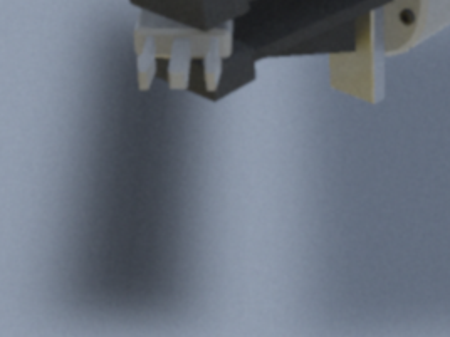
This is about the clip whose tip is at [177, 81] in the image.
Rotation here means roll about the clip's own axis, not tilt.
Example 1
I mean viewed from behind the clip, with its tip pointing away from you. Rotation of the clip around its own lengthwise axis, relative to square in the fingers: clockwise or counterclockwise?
Counterclockwise
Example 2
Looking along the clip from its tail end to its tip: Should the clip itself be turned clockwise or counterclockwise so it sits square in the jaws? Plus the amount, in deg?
Clockwise, 5°
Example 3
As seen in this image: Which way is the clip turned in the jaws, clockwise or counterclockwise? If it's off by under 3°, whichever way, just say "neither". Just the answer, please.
Clockwise
